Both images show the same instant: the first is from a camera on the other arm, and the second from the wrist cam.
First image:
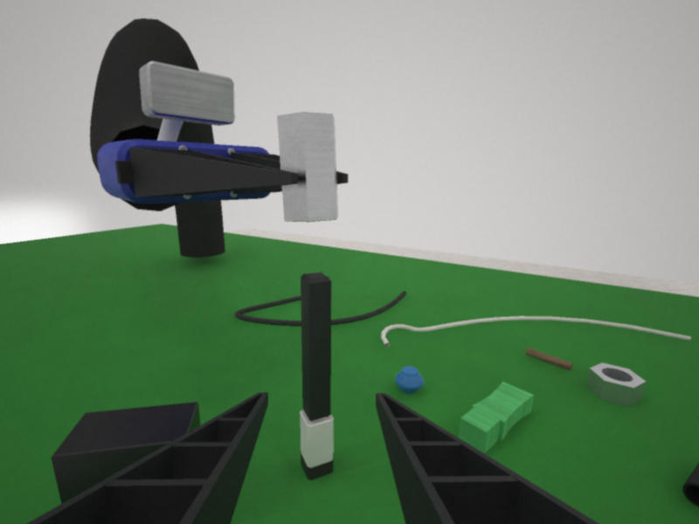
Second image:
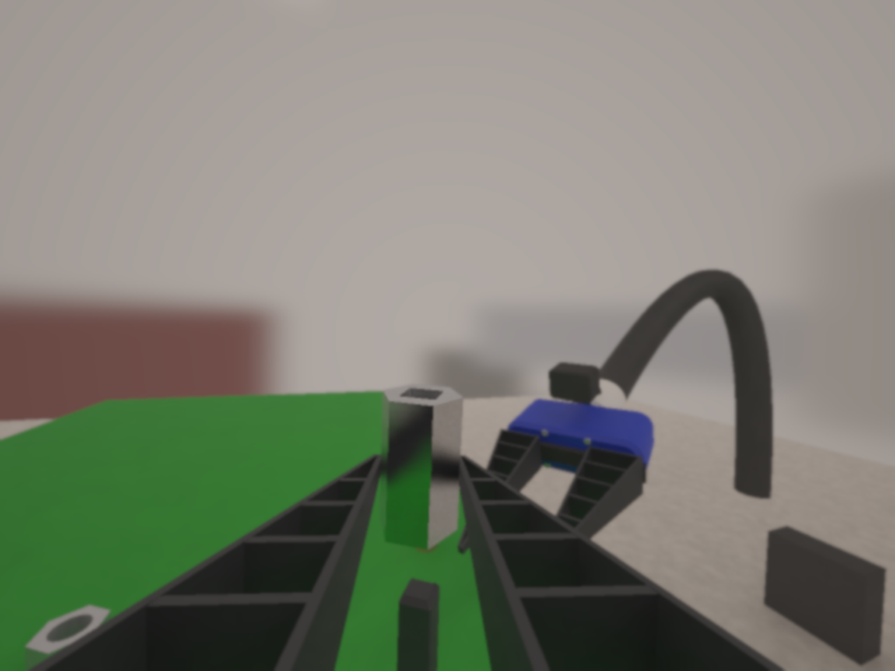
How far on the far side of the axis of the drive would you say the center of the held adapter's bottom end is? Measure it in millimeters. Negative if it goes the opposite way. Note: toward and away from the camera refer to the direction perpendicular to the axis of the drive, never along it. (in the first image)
4.6

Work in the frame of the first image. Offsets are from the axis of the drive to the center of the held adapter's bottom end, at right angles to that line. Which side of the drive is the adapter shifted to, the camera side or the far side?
The far side, 4.6 mm.

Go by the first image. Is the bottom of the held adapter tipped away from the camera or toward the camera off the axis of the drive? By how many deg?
Toward, 3 degrees

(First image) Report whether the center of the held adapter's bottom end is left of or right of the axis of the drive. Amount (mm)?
Left, 1.6 mm

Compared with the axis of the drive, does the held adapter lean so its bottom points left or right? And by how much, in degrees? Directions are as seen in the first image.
Right, 3 degrees

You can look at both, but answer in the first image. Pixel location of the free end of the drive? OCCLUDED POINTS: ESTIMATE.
(315, 275)

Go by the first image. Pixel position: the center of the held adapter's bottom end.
(312, 219)

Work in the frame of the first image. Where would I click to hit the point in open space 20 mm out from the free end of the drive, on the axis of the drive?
(315, 236)

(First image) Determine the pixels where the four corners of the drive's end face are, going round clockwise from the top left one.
(302, 273), (321, 271), (329, 276), (309, 279)

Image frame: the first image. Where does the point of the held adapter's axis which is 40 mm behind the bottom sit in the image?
(307, 135)

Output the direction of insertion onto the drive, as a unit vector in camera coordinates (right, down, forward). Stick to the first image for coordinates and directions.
[-0.02, 0.97, 0.26]

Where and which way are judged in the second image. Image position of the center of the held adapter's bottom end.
(417, 523)

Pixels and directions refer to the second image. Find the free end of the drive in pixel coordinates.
(419, 588)

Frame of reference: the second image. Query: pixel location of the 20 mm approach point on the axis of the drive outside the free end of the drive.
(421, 537)

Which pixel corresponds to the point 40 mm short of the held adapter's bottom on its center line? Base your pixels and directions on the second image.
(421, 416)

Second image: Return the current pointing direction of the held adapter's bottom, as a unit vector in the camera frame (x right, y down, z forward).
[-0.04, 1.00, 0.09]

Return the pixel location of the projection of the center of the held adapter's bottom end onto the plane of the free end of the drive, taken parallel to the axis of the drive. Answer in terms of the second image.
(415, 598)

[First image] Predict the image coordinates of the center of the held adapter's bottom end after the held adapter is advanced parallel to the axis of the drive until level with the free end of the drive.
(312, 272)
